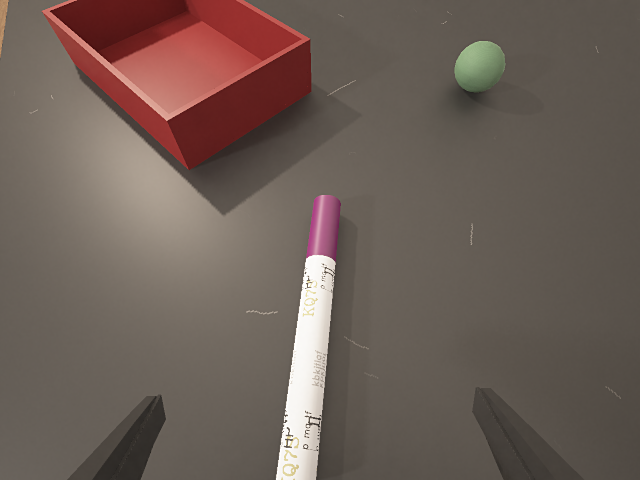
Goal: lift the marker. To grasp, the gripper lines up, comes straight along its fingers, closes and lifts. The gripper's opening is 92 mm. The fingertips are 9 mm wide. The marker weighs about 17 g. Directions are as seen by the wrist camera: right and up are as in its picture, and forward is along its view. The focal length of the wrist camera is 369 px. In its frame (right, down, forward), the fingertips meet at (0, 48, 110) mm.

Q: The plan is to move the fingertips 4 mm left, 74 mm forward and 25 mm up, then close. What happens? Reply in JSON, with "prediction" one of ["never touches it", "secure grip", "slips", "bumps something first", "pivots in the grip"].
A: {"prediction": "slips"}

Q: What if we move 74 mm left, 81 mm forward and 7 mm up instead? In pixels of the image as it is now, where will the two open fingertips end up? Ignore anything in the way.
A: (87, 322) and (266, 318)

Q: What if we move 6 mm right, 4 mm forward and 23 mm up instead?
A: (187, 325) and (485, 318)

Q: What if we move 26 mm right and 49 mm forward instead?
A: (273, 354) and (486, 349)

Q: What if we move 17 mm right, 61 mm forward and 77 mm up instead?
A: (257, 180) and (456, 176)
